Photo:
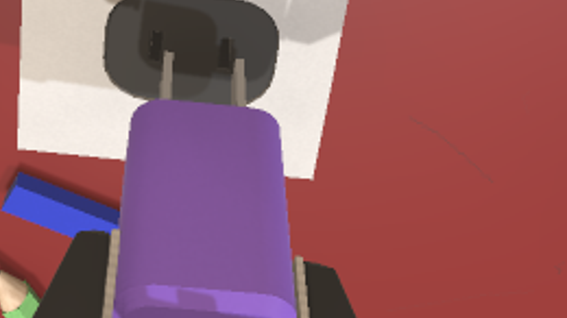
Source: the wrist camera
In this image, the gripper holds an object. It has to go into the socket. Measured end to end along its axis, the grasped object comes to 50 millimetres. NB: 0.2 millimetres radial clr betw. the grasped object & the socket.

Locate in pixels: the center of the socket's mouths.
(190, 51)
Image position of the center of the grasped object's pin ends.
(202, 67)
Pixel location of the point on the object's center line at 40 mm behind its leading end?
(200, 281)
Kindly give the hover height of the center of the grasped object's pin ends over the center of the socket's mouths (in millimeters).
2.1 mm
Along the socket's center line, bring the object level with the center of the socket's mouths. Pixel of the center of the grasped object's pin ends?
(202, 58)
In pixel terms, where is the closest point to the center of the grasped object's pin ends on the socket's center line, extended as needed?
(189, 59)
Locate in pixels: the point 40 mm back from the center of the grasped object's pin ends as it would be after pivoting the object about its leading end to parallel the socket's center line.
(191, 274)
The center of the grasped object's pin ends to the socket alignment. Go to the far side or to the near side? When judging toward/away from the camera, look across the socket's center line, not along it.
near side
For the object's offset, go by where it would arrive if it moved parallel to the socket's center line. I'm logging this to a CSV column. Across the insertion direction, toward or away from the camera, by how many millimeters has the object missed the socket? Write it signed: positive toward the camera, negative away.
-1.6
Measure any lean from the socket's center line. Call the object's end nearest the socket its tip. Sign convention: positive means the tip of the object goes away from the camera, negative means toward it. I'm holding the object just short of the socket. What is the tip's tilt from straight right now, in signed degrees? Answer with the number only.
-2
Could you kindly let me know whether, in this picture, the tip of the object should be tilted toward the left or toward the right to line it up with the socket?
The tip should be tilted toward the right.
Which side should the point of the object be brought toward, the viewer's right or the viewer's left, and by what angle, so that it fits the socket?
The viewer's right, 2°
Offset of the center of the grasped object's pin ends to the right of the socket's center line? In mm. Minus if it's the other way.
2.3
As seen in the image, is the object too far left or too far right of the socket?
Too far right
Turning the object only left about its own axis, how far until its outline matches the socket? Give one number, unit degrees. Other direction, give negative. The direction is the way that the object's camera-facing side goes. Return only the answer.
1
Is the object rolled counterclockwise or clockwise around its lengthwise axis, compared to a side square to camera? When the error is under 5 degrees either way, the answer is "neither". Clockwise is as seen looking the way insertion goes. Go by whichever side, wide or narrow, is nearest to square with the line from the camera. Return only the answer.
clockwise
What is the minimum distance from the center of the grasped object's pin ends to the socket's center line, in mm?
2.8 mm
